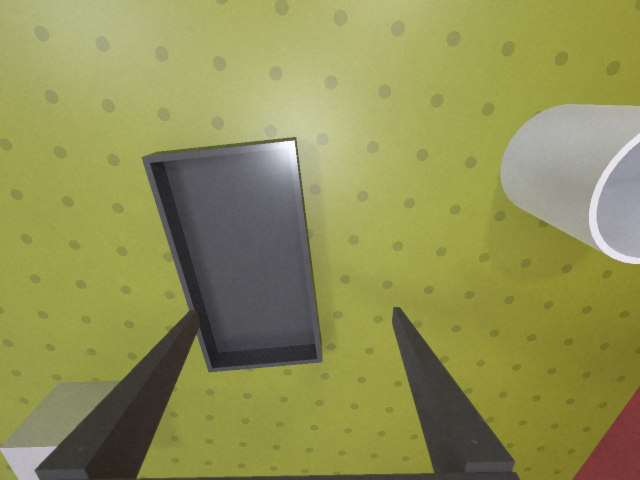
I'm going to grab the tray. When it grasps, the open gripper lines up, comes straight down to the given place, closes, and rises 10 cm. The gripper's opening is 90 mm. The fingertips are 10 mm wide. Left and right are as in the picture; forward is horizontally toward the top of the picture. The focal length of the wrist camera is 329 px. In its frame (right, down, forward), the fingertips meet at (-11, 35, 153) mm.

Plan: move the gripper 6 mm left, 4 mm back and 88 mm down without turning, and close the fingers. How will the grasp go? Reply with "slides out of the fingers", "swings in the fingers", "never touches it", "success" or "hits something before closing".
success

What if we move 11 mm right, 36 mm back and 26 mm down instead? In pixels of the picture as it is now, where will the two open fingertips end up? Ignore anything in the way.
(240, 339) and (395, 337)

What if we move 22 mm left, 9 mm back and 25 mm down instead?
(175, 303) and (341, 301)
